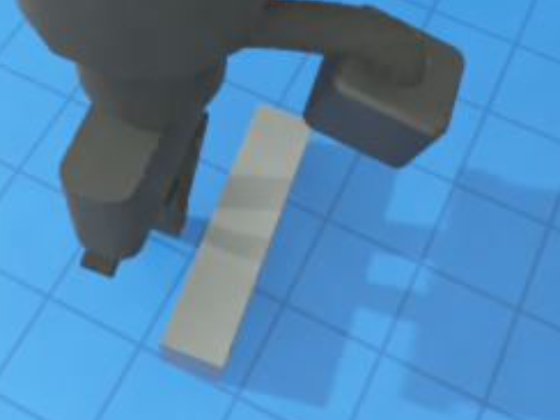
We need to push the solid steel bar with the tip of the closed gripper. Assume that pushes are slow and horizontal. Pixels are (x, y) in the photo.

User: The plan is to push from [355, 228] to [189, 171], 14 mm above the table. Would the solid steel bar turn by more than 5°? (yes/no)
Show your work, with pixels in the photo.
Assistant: In the photo, it goes mostly left.
The center of mass is at [240, 237].
The push's line passes above the center of mass.
Pushing left, above the center of mass, turns it counterclockwise.
Answer: yes
